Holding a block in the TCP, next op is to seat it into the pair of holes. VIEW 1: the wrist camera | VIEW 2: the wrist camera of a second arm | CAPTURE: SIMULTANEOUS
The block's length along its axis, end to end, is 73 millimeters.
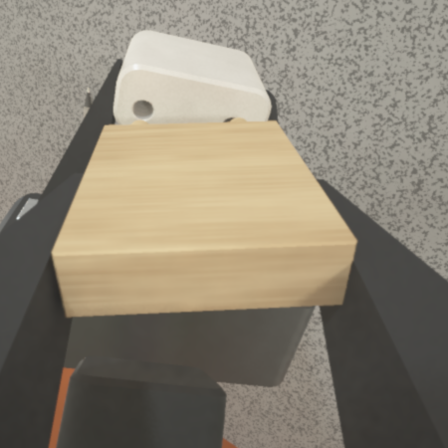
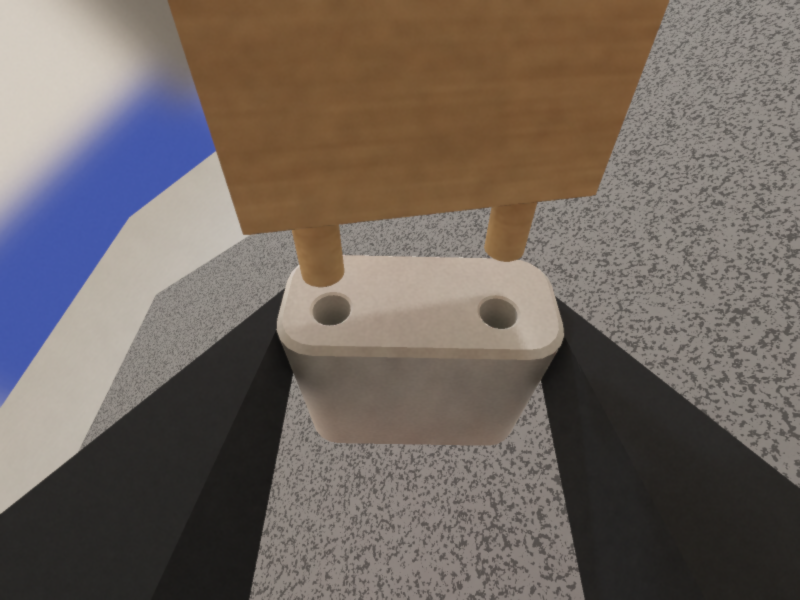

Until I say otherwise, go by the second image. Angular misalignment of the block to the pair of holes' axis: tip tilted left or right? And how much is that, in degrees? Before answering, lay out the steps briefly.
Tip at (416, 263)
30 mm back along its center line: (424, 72)
If it were straight, that would be at (426, 83)
The difference has a component of 2.8 px left
At about 8.48 px/mm, that's 2.8 / 8.48 = 0.3 mm
Its rear end leans asin(0.3 / 30) = 1° that way, so its tip points right
Final answer: 1° right
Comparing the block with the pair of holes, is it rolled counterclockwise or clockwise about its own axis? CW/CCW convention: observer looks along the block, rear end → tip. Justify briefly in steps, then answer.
Across its tip, its midline runs from (303, 278) to (520, 249)
Matched to the pair of holes, that would run from (304, 261) to (528, 264)
So it's rolled about 13° counterclockwise
Final answer: counterclockwise
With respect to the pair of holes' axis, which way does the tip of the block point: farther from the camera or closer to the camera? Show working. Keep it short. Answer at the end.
If it were straight, the block would be seen about 44° from end-on
It's seen about 50° from end-on
Its rear end leans 50 - 44 = 6° farther from the camera, so its tip points closer to the camera
Final answer: closer
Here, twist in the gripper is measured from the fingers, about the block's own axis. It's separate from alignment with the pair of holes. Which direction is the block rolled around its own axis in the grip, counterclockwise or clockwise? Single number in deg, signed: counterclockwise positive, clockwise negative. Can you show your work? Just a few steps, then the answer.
Across its tip, its midline runs from (303, 278) to (520, 249)
Square in the fingers, that would run from (302, 274) to (522, 252)
So it's rolled about 2° counterclockwise
Final answer: 2
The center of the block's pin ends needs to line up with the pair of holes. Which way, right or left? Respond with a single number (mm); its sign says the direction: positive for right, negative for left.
0.2
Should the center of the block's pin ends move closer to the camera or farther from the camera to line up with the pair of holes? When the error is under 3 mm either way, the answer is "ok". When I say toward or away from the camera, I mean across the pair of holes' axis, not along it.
ok
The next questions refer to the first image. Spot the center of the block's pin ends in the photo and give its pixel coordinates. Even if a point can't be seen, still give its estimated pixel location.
(189, 128)
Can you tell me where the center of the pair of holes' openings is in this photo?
(187, 119)
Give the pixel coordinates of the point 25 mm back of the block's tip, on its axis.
(193, 160)
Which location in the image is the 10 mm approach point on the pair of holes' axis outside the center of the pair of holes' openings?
(188, 132)
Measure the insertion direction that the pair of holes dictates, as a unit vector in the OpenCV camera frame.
[-0.03, -0.56, 0.83]
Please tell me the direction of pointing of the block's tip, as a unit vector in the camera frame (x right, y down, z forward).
[-0.05, -0.46, 0.88]
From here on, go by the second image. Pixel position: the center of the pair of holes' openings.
(415, 310)
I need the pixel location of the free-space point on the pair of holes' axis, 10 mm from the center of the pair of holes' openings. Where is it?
(417, 274)
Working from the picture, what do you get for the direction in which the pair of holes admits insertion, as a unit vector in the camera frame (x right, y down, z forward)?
[-0.02, 0.64, 0.77]
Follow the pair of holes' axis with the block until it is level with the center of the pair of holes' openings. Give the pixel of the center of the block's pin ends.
(414, 302)
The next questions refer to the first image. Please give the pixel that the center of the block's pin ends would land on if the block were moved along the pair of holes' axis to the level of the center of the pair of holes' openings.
(188, 114)
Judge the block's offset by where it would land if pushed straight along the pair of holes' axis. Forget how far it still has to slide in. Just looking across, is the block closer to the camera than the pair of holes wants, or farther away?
closer
